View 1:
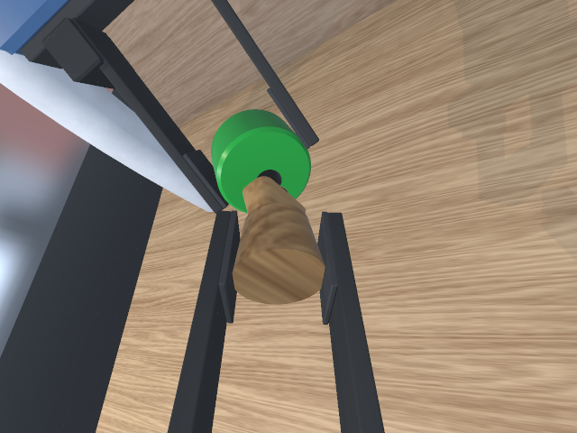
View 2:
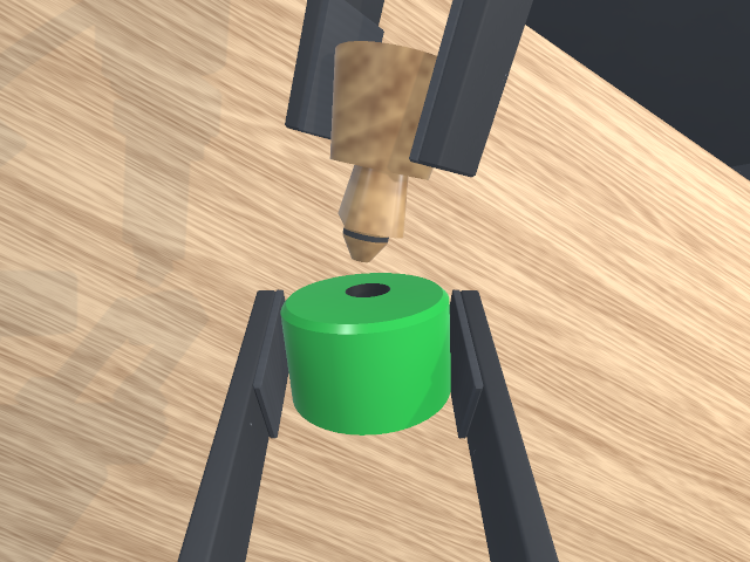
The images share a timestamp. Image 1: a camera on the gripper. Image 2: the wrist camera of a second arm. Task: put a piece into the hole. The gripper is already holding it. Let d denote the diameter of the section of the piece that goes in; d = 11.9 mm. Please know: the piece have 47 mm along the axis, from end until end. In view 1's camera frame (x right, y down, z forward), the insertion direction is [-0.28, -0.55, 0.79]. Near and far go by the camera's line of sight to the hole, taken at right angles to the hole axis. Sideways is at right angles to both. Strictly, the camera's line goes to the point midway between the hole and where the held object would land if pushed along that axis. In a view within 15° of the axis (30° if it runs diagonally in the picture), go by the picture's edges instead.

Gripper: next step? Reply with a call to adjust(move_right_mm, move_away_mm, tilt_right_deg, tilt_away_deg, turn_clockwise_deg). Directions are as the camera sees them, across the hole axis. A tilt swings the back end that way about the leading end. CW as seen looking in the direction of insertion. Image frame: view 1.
adjust(-1.0, 1.5, 15, -3, 0)

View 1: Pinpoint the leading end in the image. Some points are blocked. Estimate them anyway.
(274, 187)

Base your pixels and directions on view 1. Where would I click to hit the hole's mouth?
(268, 181)

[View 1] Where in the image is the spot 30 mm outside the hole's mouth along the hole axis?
(287, 218)

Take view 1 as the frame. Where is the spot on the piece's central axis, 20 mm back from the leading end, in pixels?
(276, 220)

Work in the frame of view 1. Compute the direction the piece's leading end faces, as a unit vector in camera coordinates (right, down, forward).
[-0.05, -0.70, 0.72]

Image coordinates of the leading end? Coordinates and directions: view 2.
(360, 259)

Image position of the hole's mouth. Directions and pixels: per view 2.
(367, 290)

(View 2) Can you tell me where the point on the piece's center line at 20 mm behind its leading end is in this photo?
(376, 183)

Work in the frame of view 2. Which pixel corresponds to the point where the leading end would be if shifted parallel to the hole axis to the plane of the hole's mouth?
(363, 291)

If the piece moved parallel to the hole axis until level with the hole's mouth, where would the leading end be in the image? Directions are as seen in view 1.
(269, 178)
